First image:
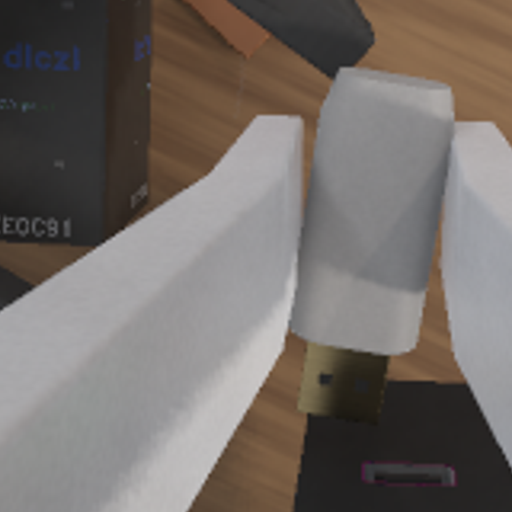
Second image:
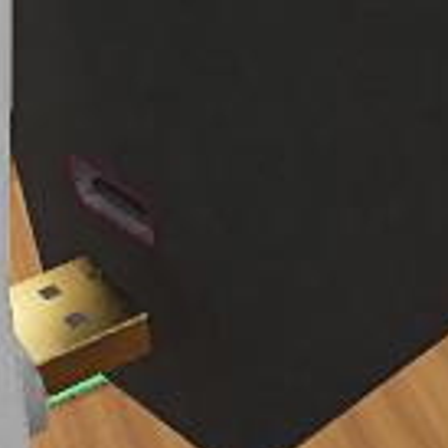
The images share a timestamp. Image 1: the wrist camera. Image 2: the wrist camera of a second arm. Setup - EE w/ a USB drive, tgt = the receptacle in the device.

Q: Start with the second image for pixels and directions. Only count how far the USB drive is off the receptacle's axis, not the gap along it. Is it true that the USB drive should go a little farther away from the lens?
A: Yes
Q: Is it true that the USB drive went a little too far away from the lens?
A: No
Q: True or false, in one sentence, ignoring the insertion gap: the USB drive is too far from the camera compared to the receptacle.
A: False, it is not too far from the camera.
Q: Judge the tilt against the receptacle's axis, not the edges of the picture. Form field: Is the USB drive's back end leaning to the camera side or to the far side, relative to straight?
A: The back end leans 4° to the far side.
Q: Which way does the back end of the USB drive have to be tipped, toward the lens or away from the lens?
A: Toward the lens
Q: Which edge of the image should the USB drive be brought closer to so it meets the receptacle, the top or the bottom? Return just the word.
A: top
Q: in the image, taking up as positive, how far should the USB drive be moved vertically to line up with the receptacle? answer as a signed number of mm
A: +8.9 mm
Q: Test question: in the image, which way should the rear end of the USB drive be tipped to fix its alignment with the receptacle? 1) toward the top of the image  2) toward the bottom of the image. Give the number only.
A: 2
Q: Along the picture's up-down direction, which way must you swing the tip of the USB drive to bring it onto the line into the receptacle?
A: Upward
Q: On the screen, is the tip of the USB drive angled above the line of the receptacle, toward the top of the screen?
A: No
